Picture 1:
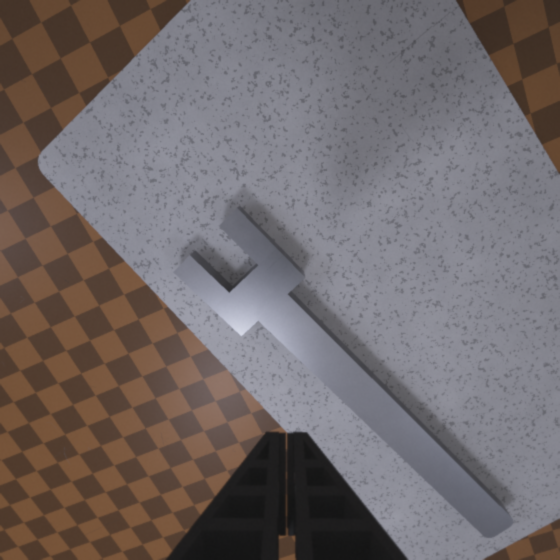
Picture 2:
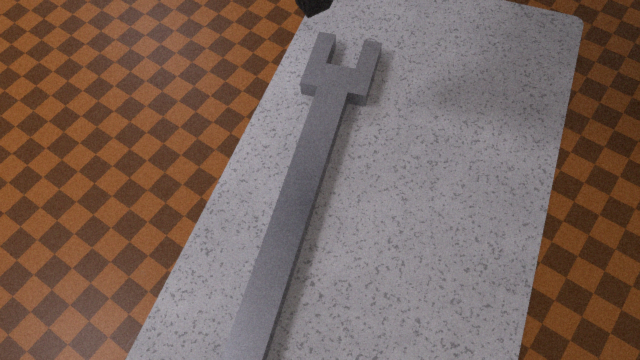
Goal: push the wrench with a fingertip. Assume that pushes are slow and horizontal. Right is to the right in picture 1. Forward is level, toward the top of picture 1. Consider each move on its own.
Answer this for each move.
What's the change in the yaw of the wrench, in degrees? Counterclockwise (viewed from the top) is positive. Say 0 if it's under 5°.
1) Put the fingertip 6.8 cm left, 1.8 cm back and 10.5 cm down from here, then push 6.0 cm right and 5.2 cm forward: -17
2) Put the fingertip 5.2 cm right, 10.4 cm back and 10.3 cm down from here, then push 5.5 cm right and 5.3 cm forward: 23
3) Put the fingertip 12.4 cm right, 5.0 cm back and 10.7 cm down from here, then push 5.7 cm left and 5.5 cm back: -21
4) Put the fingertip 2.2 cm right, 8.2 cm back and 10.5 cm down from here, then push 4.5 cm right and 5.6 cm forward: 21
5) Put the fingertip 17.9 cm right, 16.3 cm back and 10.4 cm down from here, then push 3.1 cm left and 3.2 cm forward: 0
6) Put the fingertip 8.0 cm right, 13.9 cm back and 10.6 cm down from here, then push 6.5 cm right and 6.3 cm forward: 23
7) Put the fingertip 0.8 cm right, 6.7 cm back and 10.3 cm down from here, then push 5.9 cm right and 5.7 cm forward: -20
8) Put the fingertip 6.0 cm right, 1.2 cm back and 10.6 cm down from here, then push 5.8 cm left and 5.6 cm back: 26
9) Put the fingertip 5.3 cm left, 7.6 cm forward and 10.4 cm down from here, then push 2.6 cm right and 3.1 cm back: 0
